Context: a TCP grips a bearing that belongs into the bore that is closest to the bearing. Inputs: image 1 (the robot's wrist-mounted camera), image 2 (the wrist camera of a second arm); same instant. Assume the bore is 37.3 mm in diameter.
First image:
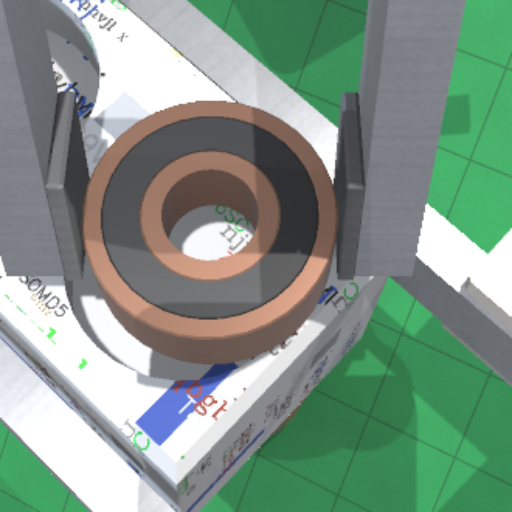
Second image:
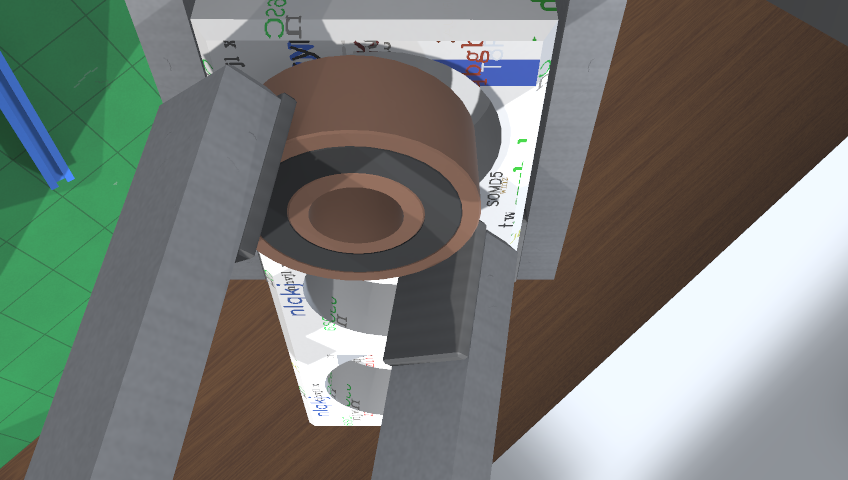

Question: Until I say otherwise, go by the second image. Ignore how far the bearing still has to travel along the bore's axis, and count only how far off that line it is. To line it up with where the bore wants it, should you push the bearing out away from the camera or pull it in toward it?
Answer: Push out
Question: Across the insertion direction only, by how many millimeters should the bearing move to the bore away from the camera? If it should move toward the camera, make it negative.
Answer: +2 mm
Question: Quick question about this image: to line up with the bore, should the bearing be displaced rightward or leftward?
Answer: It should be displaced rightward.
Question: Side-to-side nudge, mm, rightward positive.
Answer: 4 mm
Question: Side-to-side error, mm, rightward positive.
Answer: -4 mm
